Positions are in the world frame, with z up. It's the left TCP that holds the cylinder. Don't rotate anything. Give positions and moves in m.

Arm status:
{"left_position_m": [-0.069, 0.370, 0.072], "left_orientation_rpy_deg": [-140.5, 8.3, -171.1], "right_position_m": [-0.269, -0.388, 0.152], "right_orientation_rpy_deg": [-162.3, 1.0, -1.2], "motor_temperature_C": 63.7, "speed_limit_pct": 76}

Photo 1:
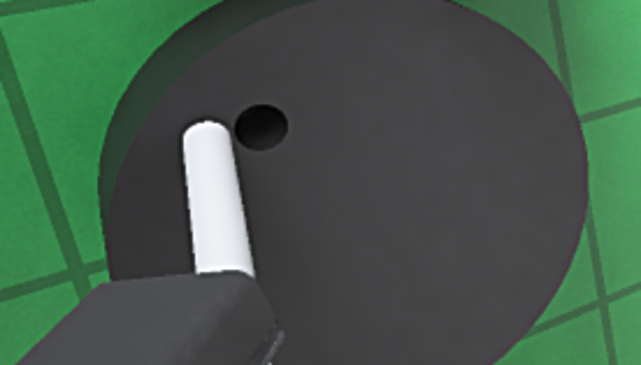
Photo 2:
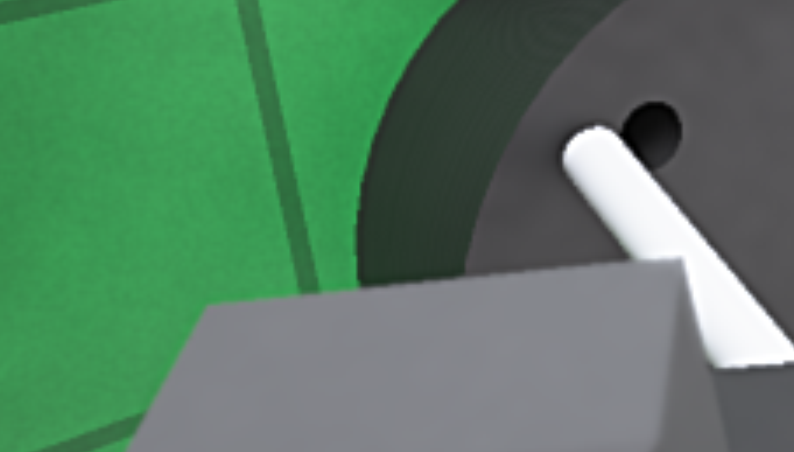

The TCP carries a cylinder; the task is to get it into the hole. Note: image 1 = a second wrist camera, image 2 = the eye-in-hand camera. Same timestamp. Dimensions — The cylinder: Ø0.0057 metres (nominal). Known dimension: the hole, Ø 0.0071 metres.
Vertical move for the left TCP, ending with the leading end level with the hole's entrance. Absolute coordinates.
[-0.069, 0.370, 0.071]
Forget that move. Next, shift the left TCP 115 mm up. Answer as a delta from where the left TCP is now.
[0.000, 0.000, 0.115]
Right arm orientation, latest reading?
[-162.3, 1.0, -1.2]
